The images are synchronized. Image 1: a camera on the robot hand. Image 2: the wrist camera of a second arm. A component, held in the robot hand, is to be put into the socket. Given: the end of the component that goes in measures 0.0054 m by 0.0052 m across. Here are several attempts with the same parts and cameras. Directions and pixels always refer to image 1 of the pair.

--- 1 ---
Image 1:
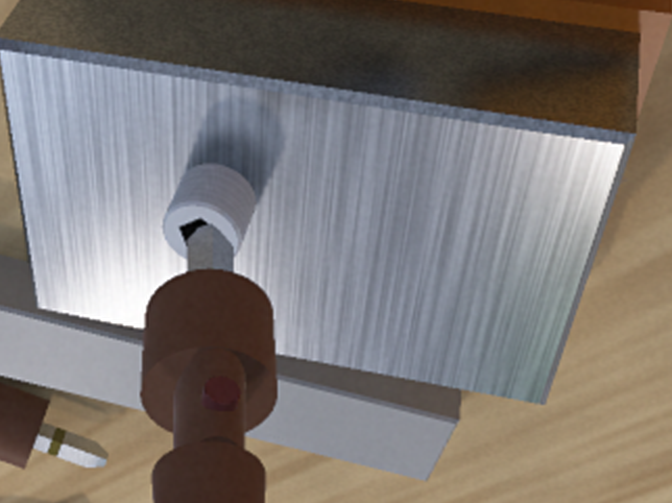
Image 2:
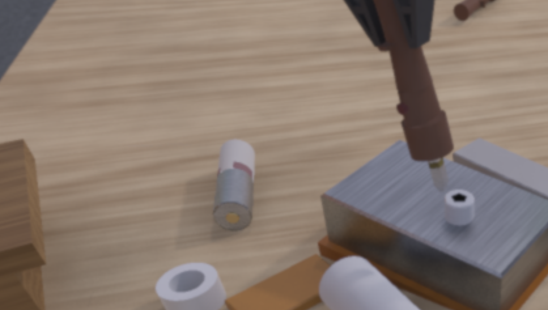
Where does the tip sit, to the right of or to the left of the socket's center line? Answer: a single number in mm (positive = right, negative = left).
1

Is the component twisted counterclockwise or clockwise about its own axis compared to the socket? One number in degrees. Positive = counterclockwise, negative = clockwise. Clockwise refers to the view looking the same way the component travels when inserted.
-9.6

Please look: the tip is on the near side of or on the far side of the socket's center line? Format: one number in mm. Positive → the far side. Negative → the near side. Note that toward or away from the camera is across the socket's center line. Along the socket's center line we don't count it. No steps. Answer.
-7

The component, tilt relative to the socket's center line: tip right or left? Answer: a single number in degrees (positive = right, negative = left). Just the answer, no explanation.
-14.3
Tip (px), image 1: (208, 232)
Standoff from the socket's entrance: 6 mm

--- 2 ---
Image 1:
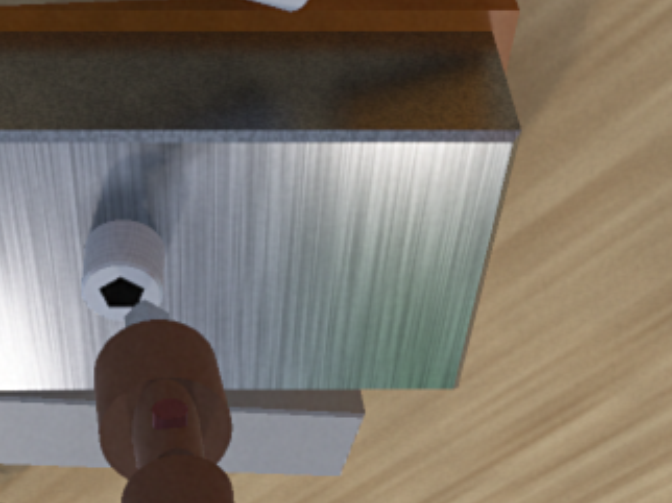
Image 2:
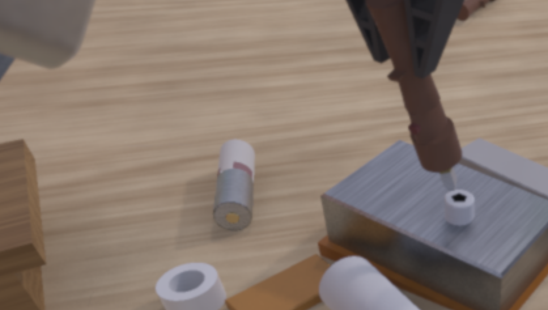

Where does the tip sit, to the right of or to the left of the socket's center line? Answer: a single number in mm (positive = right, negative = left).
3

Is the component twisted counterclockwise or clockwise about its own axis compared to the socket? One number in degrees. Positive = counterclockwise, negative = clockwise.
0.0

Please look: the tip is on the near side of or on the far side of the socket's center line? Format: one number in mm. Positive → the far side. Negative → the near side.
0

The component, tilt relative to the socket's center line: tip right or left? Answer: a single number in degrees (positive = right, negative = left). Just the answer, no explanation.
-6.5
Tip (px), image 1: (144, 308)
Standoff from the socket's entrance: 3 mm

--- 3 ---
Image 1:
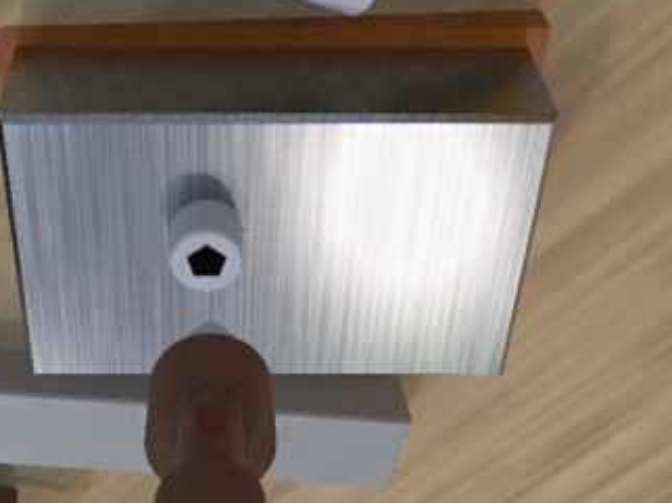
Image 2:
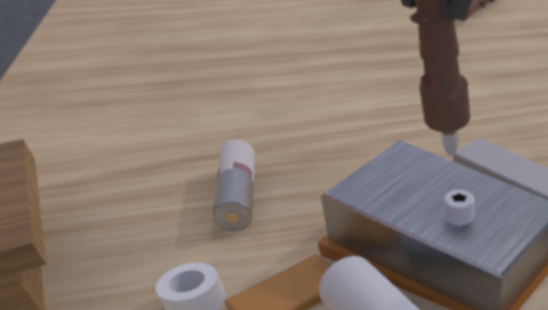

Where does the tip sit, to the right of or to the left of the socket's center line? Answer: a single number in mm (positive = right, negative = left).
1

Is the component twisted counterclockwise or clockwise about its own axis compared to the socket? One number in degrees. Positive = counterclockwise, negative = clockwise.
-0.8

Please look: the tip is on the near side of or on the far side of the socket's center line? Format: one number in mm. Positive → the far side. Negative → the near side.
-3

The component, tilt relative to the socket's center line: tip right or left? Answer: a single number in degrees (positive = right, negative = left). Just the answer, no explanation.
0.2
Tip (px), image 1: (211, 328)
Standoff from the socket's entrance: 20 mm

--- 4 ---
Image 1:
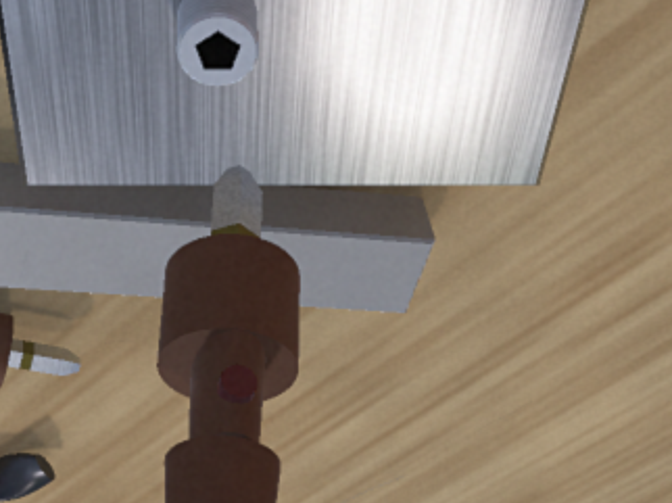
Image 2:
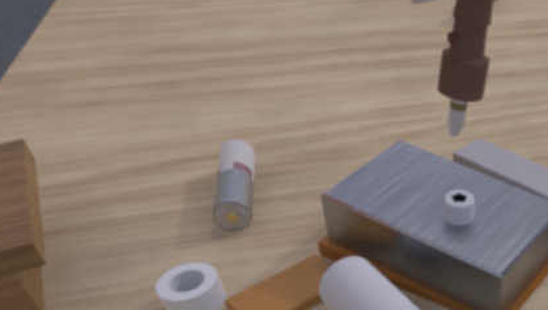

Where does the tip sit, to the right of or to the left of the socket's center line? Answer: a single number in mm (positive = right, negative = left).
2

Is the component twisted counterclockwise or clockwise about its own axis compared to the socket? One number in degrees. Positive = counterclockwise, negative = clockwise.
-9.4

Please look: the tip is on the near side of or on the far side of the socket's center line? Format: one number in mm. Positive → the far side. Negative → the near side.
0

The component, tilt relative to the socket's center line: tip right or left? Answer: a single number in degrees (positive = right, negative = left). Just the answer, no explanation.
3.3
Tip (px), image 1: (237, 172)
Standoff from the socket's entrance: 24 mm

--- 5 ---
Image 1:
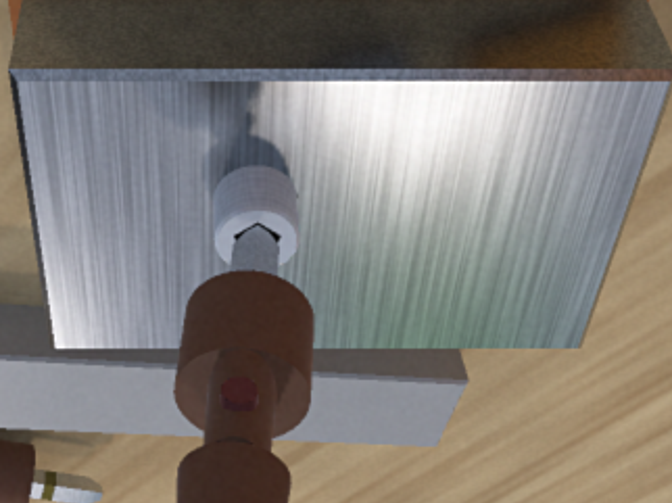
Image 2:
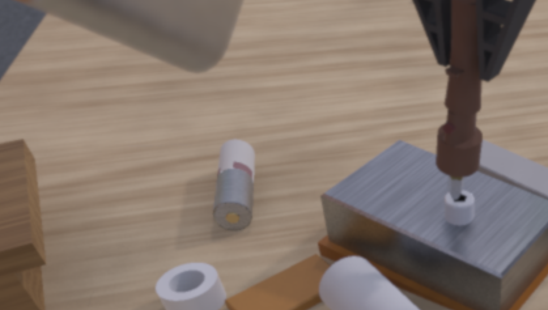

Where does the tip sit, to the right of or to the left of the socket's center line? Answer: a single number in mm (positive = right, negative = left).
0

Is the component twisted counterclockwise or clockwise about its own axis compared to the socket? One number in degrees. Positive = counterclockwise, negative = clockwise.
0.0

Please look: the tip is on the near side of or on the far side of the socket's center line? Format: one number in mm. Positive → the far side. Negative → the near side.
-3

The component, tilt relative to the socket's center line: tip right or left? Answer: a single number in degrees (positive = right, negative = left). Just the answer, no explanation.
5.2
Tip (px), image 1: (257, 234)
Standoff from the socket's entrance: 2 mm
